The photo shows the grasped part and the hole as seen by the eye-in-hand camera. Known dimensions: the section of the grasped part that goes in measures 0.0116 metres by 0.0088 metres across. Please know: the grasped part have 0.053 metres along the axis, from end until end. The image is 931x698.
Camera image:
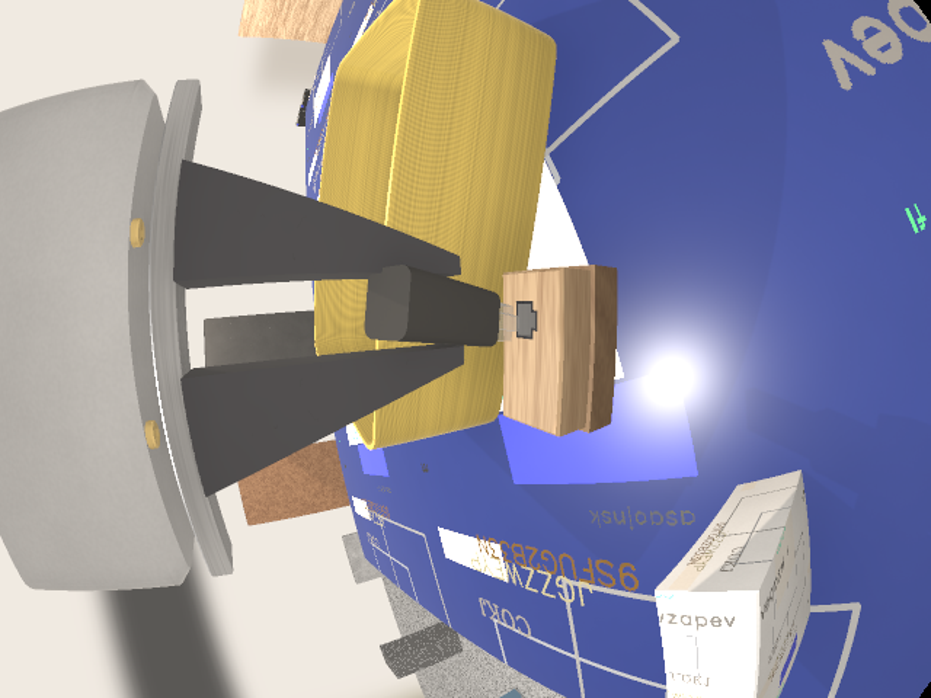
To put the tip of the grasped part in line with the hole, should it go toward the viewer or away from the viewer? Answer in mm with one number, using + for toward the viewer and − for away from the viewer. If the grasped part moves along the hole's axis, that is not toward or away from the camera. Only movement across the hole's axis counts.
-9.0

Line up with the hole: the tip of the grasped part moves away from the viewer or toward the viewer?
away

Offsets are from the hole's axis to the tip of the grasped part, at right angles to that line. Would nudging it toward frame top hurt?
No

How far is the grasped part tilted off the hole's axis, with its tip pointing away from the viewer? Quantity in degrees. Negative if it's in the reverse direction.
22

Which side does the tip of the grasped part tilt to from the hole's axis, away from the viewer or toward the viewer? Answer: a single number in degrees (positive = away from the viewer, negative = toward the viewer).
22

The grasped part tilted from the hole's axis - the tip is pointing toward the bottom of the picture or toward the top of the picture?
down

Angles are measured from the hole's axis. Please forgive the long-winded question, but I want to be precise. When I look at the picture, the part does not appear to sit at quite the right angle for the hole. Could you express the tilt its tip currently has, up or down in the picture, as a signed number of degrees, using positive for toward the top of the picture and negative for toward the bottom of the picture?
-7°

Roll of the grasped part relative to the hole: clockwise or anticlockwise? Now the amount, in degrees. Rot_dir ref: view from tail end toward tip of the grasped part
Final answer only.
anticlockwise, 2°

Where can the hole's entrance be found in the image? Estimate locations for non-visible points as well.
(524, 319)

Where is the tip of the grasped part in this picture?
(504, 323)

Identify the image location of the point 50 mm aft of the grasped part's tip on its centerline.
(395, 304)

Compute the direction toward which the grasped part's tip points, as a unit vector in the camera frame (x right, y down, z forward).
[0.59, 0.02, 0.80]

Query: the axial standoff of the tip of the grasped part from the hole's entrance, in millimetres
17.8 mm

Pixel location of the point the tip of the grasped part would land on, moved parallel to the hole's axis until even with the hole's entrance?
(541, 321)
